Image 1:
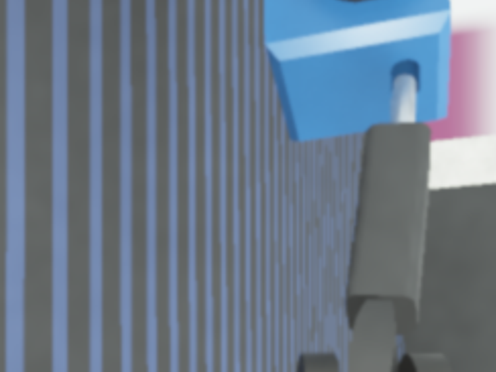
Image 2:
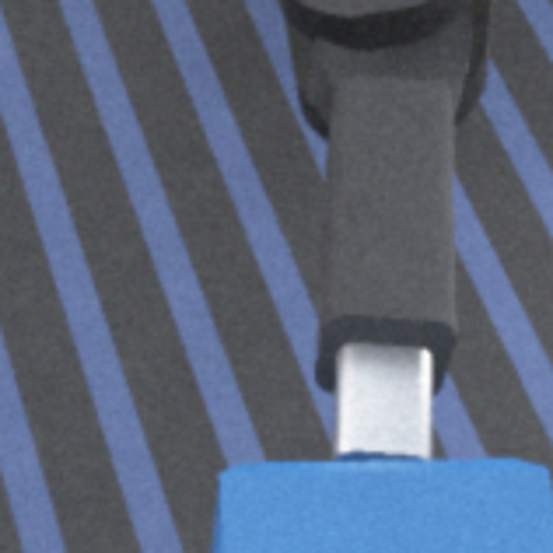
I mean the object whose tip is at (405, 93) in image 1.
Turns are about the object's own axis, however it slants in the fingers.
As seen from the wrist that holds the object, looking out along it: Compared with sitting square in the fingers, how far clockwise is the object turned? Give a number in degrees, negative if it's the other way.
-13
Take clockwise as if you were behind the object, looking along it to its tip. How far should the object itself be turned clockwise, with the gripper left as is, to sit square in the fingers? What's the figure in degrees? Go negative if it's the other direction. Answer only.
13
